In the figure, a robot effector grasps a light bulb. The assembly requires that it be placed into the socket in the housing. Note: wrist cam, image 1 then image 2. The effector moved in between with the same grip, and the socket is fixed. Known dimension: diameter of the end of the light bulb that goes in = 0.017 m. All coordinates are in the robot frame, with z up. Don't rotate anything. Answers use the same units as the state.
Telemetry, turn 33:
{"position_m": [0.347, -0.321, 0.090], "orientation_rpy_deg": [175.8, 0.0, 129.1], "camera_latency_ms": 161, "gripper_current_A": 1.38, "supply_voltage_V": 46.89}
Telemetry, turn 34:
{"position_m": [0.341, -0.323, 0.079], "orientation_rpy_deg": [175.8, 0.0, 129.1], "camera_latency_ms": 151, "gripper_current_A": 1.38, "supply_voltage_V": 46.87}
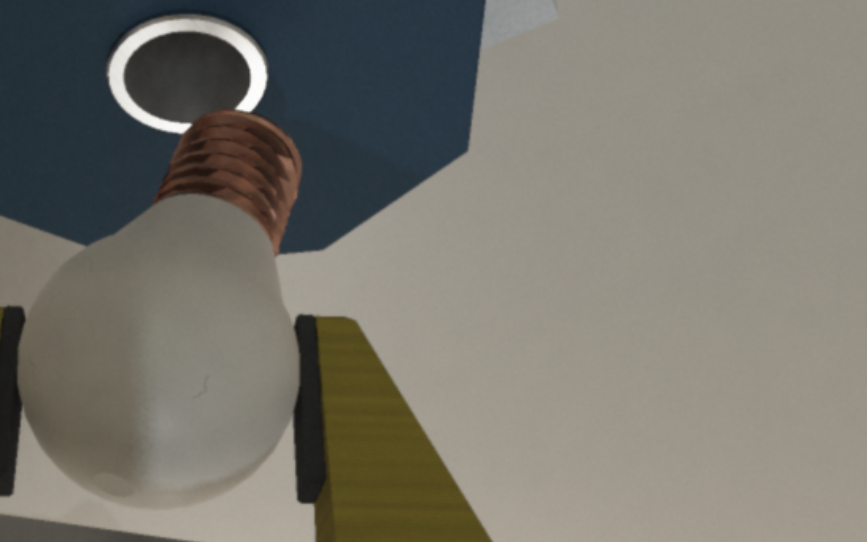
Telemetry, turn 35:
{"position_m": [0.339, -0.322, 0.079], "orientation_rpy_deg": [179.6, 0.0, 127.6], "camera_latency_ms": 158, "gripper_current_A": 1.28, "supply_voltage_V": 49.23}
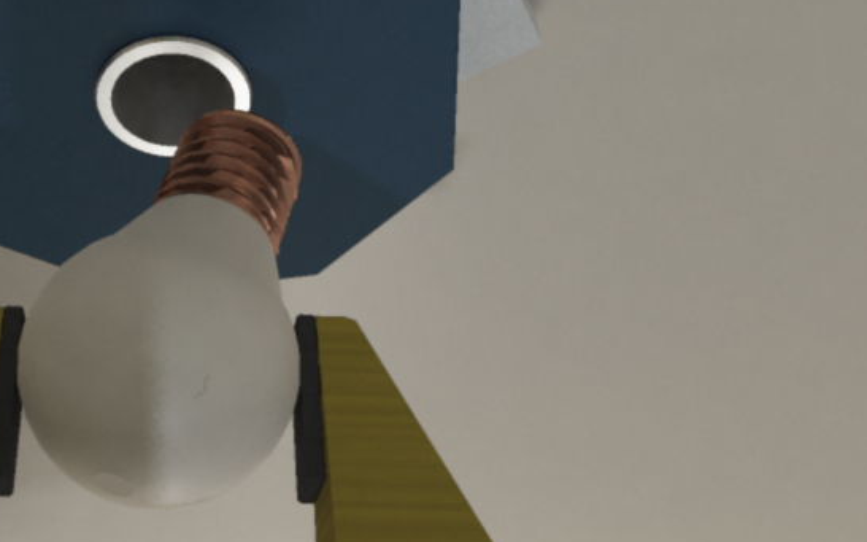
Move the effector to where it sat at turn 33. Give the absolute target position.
[0.347, -0.321, 0.090]

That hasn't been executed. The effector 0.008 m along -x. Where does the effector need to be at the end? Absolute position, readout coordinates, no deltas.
[0.331, -0.322, 0.079]

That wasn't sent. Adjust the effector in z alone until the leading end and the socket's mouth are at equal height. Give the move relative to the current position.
[0.000, 0.000, -0.012]
